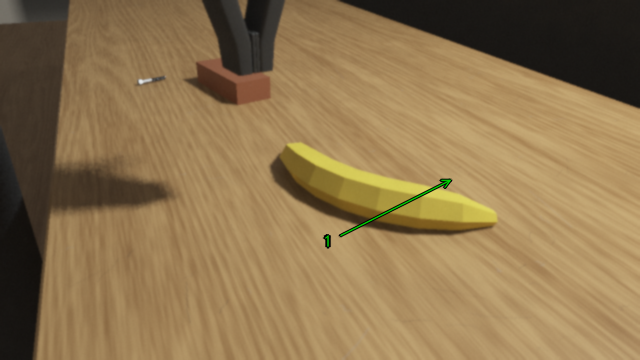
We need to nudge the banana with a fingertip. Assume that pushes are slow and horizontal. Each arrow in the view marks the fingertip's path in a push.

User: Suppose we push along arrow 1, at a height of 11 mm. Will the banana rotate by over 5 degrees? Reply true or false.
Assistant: true
